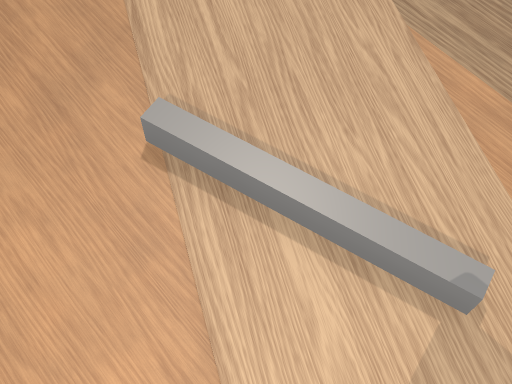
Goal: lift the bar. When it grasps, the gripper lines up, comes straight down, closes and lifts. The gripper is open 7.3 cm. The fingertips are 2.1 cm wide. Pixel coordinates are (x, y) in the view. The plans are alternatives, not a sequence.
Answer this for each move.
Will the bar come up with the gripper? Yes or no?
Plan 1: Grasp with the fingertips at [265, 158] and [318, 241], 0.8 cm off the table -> No
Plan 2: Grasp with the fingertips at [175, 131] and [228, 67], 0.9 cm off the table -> No
